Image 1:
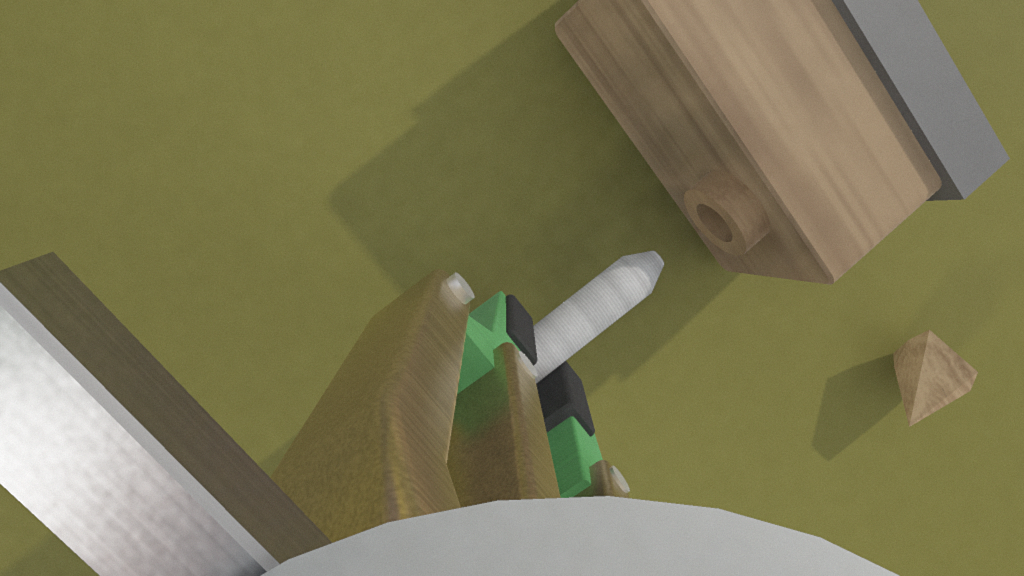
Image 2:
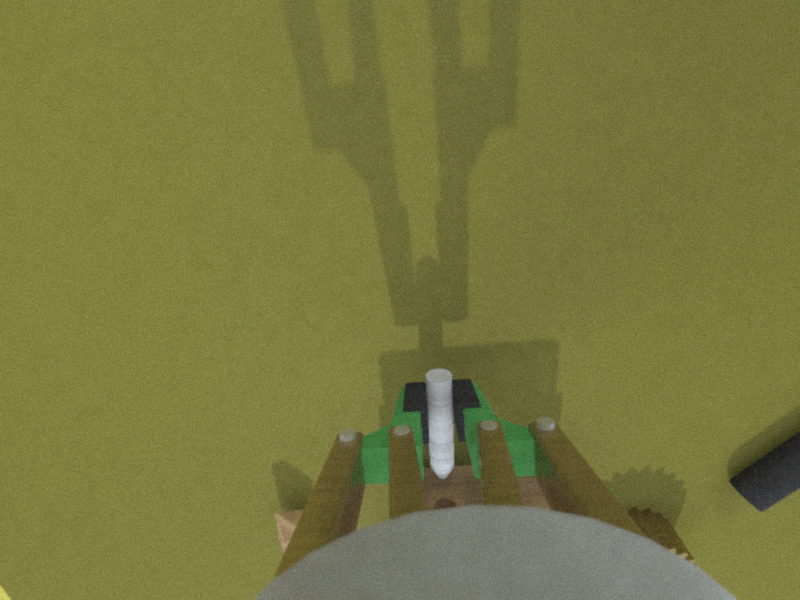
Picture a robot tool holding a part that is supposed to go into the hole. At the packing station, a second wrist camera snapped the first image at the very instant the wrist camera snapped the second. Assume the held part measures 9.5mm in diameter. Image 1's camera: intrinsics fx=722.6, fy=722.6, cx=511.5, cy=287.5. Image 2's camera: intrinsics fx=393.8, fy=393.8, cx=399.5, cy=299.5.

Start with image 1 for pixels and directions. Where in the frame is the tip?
(658, 257)
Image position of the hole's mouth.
(714, 223)
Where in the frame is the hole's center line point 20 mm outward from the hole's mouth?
(639, 287)
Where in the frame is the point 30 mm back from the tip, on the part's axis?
(542, 348)
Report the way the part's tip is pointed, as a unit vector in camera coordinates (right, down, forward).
[0.79, -0.61, 0.06]
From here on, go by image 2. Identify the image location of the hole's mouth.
(445, 509)
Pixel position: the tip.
(442, 475)
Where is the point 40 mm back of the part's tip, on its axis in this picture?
(439, 389)
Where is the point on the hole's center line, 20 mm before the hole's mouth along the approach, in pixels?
(442, 472)
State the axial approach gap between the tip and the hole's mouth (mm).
11.4 mm
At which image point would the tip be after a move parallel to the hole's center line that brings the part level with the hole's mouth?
(444, 495)
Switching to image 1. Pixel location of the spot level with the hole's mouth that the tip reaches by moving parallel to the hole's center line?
(699, 222)
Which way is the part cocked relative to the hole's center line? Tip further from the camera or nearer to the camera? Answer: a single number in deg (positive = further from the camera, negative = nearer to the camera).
-3
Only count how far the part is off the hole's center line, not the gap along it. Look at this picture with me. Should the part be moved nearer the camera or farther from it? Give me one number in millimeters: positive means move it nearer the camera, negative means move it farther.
+6.0 mm
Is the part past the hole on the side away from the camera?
Yes
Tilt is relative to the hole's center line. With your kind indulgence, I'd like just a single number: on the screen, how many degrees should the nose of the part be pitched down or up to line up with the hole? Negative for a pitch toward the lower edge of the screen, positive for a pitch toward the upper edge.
+2°
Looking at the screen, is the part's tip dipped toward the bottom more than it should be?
Yes
